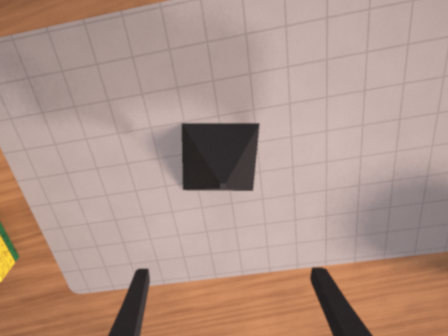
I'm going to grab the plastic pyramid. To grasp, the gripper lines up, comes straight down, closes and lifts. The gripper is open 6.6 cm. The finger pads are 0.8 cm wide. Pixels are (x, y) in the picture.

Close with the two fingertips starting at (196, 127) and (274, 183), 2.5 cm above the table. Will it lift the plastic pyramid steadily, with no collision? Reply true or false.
false
